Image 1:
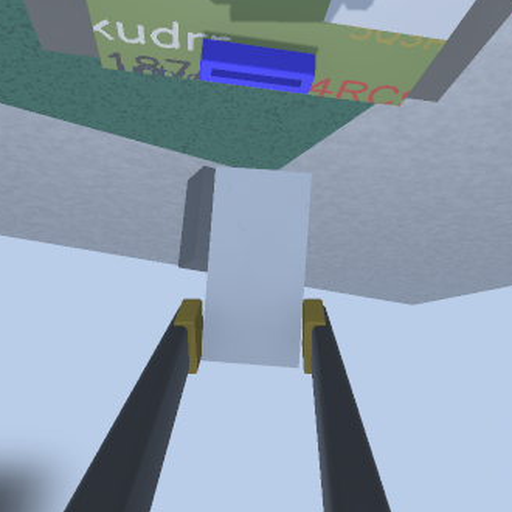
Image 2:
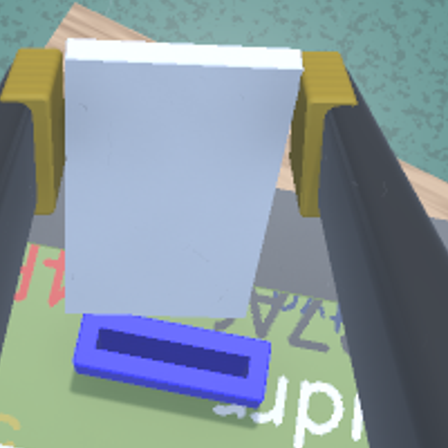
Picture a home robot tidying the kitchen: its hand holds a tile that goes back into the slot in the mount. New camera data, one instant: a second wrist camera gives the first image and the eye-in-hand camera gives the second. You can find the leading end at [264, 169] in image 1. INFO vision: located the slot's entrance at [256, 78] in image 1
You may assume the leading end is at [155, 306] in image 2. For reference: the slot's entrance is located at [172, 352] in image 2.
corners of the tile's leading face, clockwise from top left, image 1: [215, 165], [311, 172], [311, 173], [217, 167]
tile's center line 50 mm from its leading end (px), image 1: [253, 319]
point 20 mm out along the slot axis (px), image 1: [253, 126]
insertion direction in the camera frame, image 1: [0.04, -0.93, 0.37]
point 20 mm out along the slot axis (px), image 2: [176, 331]
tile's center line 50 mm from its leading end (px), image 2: [176, 123]
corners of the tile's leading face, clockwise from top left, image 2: [66, 294], [243, 299], [245, 319], [65, 313]
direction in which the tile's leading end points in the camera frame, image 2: [-0.08, 0.70, 0.71]
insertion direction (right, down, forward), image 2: [-0.04, 0.45, 0.89]
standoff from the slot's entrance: 36.1 mm
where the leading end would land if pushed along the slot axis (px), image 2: [152, 348]
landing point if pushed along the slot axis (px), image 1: [268, 79]

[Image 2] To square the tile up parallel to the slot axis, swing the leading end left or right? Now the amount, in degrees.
right, 2.2 degrees

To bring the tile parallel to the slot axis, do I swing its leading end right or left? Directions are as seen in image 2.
right

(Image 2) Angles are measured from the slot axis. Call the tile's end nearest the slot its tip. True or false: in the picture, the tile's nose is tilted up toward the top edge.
False

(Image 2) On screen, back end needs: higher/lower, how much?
Lower, 17.6°

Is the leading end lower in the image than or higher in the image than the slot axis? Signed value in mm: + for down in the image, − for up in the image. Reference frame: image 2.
-0.9

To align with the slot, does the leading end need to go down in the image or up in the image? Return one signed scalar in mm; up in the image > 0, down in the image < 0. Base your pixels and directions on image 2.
-0.9

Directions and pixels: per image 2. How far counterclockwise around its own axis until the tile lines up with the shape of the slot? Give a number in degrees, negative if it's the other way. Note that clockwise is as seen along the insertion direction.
-10.3

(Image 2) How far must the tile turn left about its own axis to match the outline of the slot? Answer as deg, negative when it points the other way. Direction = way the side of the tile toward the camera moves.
10.3

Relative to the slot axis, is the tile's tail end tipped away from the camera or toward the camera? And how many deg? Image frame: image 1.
away, 17.7 degrees
